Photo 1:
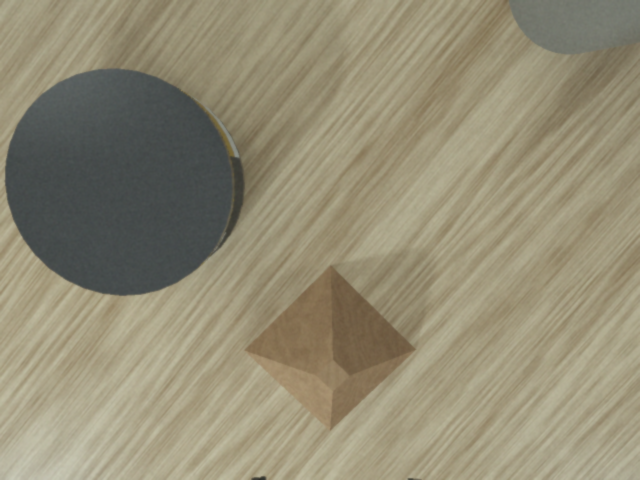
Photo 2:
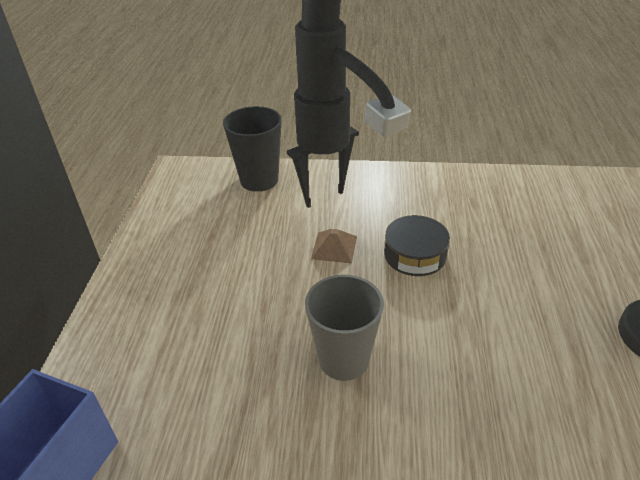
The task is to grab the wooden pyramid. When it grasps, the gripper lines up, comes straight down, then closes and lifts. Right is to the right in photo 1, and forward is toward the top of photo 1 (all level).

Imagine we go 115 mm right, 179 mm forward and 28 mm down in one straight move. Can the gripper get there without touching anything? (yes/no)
no
